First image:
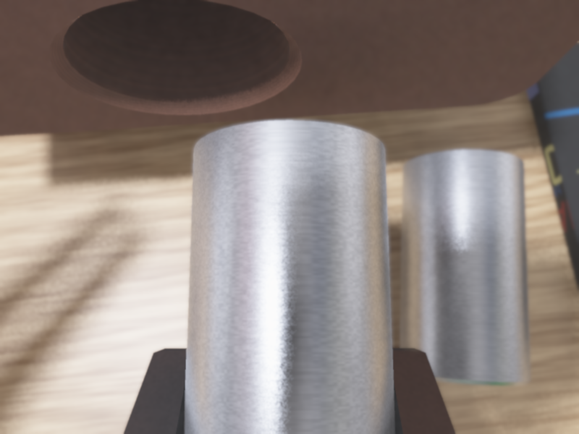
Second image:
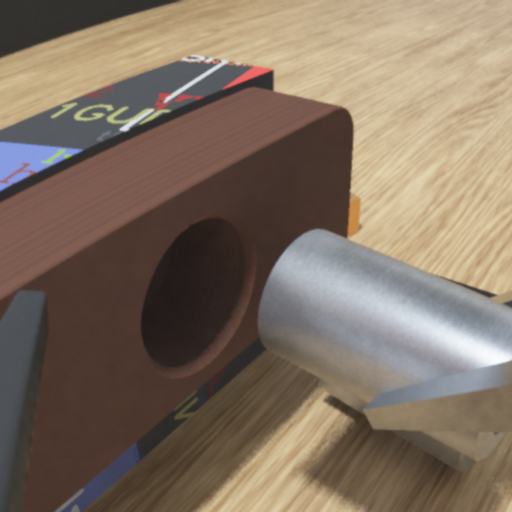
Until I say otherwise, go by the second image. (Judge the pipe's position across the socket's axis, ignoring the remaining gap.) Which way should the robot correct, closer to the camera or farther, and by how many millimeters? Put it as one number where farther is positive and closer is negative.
-14 mm
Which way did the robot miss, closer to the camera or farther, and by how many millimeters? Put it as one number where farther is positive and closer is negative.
+14 mm
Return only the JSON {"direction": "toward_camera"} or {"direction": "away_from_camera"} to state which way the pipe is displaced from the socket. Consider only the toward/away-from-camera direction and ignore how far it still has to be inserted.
{"direction": "away_from_camera"}
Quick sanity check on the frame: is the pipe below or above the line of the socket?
Above
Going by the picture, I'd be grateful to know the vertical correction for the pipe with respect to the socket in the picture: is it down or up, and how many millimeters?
Down, 10 mm
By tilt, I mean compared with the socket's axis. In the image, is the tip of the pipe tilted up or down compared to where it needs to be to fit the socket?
up
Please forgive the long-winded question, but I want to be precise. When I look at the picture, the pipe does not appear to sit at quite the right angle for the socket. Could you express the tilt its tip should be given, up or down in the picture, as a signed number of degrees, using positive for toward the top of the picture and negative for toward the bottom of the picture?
-2.6°
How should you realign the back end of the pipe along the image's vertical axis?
Tilt it up
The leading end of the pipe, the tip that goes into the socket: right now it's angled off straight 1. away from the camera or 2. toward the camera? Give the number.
1
